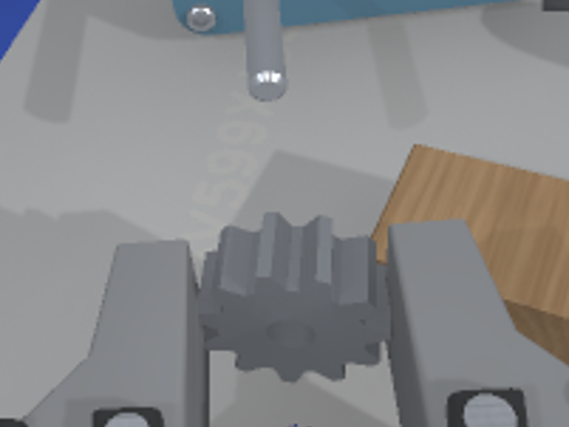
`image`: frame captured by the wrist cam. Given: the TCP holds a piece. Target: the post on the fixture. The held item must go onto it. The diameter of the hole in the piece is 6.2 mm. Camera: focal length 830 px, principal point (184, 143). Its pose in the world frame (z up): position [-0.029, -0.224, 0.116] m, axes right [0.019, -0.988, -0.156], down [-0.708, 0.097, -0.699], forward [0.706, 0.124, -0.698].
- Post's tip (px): (267, 91)
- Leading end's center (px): (295, 270)
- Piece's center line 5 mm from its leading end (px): (293, 302)
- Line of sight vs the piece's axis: 54°
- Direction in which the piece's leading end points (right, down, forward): [0.15, -0.71, 0.69]
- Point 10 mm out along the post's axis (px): (271, 138)
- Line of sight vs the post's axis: 42°
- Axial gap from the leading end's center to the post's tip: 27.0 mm
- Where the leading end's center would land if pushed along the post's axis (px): (282, 127)
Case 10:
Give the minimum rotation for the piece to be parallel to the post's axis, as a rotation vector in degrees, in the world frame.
[0, 0, 8]
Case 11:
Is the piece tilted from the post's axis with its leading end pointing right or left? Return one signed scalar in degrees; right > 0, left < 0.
+8
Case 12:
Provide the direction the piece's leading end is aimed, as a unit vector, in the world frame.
[0.99, -0.13, 0.00]
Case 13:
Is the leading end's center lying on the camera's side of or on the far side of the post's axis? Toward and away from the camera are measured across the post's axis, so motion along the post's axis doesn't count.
Far side
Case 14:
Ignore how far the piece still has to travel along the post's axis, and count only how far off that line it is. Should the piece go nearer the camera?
Yes
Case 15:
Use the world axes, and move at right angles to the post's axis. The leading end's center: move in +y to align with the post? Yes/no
Yes
